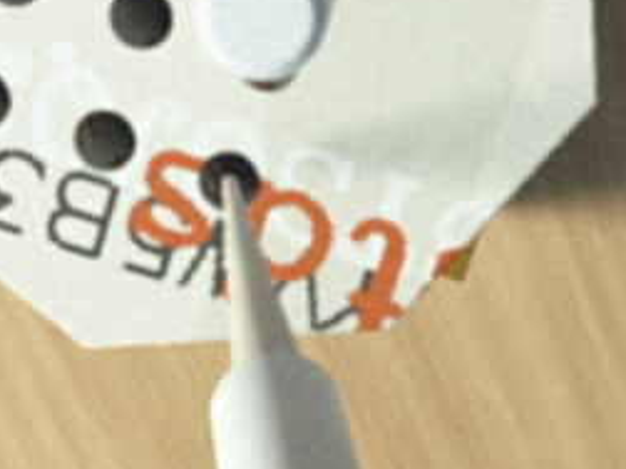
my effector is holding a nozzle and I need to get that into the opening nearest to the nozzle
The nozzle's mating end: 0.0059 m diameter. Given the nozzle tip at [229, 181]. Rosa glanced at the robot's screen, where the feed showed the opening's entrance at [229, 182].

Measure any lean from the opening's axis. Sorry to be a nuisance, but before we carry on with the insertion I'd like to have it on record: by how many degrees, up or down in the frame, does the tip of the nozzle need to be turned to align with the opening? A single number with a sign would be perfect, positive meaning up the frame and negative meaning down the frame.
-4°

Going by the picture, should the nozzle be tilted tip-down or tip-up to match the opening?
tip-down

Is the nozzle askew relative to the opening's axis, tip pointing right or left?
Left

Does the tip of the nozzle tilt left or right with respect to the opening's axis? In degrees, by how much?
Left, 9 degrees

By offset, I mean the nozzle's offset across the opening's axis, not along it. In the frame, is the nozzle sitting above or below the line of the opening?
Above

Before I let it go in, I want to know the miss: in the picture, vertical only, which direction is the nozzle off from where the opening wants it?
Up
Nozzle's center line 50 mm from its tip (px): [271, 382]
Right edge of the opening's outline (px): [261, 182]
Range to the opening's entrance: 19.7 cm
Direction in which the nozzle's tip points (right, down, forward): [-0.16, -0.40, 0.90]

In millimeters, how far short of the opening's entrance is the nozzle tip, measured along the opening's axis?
Hard to tell when looking along the axis: about 0 to 19 mm. A look from the side would settle it.
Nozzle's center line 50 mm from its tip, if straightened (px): [162, 335]
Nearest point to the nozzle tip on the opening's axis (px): [222, 196]
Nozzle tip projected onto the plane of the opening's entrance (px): [235, 167]
